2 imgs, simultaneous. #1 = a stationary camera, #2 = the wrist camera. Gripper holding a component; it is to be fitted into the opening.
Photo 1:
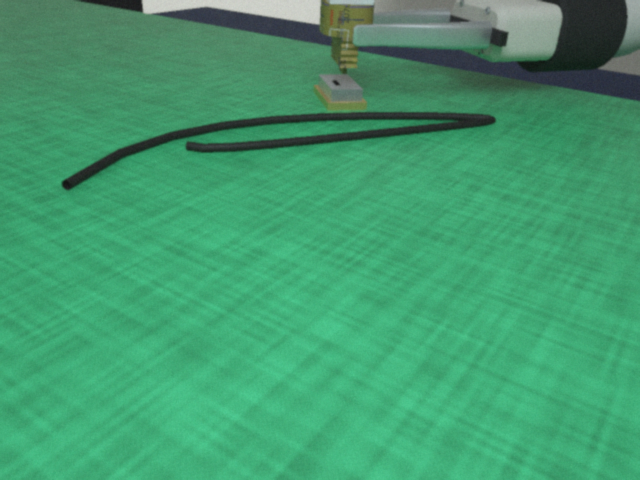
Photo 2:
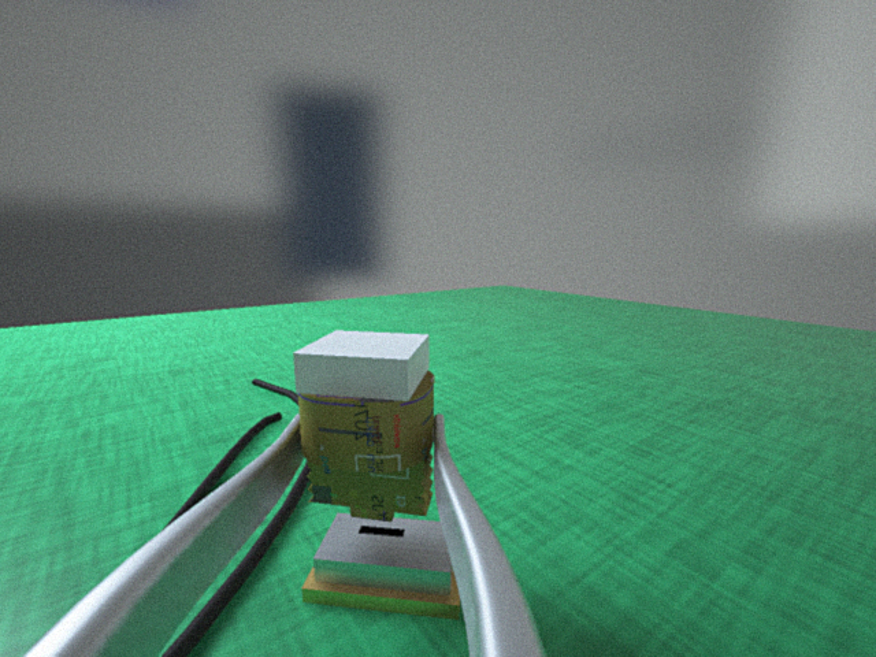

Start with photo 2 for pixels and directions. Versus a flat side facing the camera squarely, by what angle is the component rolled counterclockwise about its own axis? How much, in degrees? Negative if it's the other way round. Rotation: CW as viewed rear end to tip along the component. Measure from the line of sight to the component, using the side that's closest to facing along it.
-19.5
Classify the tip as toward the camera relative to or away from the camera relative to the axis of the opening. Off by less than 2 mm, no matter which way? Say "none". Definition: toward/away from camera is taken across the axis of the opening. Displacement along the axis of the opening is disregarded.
toward
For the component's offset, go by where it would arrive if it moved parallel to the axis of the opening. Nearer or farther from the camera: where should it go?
farther
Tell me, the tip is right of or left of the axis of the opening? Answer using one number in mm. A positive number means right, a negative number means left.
-2.8
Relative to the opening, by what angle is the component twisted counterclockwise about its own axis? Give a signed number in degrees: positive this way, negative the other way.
-3.3
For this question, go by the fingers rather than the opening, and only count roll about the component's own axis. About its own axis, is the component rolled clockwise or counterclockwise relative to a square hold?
clockwise
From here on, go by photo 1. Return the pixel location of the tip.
(342, 71)
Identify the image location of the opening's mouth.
(336, 82)
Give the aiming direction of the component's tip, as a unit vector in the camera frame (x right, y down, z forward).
[-0.04, 0.88, 0.48]
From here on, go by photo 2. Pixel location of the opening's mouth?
(381, 531)
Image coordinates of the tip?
(372, 517)
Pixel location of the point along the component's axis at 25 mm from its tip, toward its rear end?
(370, 445)
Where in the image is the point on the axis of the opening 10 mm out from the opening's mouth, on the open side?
(381, 504)
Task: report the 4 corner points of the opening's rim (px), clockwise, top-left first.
(361, 525), (405, 529), (403, 537), (357, 533)
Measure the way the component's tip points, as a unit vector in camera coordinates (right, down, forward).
[0.00, 0.98, 0.22]
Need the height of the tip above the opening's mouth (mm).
8.1
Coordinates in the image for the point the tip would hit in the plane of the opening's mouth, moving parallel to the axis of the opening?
(373, 538)
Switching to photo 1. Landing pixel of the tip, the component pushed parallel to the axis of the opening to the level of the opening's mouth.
(342, 83)
